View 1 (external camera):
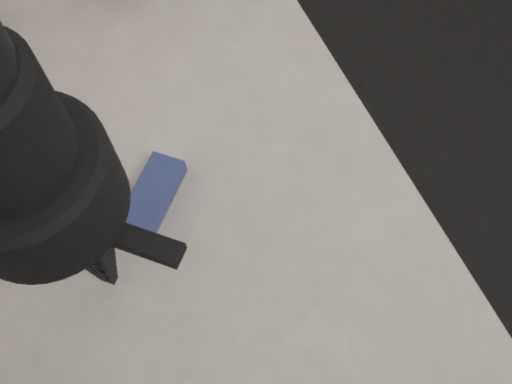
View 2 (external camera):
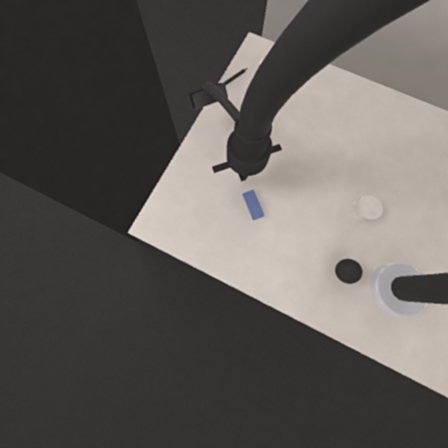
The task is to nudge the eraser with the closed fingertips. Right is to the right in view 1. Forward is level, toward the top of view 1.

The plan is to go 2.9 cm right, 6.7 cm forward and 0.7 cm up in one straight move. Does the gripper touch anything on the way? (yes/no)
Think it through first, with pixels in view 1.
Path of the gripper's tip: (109, 279) to (168, 168)
Height above the table: 0.5 cm to 1.2 cm
After 2.5 cm, a finger hits the eraser at (136, 234).
Answer: yes
